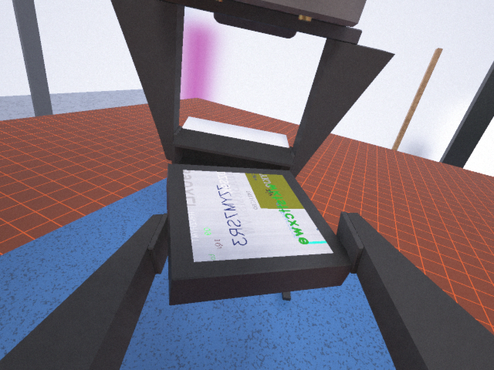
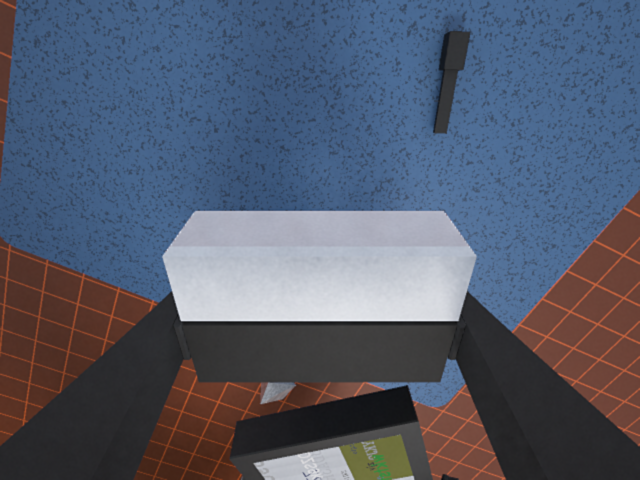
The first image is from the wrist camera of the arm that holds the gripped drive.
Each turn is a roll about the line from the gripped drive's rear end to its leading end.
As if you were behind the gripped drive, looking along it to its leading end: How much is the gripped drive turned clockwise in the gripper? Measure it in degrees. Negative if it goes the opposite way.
15
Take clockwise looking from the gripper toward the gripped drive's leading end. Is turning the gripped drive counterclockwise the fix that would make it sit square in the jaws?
yes
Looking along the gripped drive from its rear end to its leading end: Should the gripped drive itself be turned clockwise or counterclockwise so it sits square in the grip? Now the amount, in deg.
15° counterclockwise
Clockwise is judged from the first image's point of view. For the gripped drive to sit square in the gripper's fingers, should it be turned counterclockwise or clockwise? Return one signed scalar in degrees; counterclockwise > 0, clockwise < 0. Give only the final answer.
15
